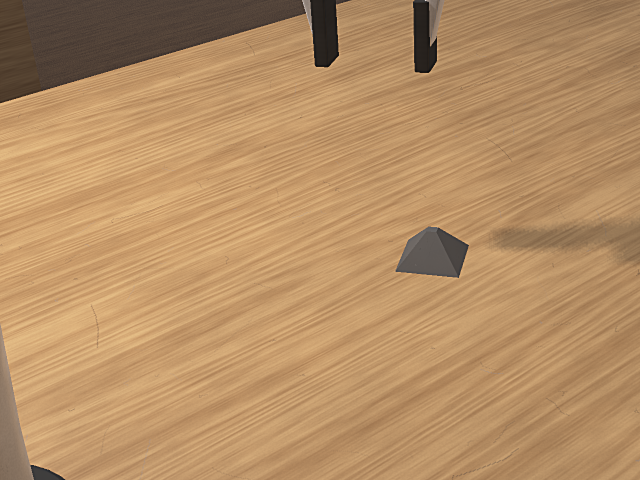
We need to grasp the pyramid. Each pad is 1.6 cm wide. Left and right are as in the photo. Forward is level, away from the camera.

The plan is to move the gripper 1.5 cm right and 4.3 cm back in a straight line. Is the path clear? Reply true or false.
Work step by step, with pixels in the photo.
Path of the gripper's tip: (375, 64) to (409, 91)
Height above the table: 11.8 cm to 11.8 cm
Nothing is in the way.
Answer: true
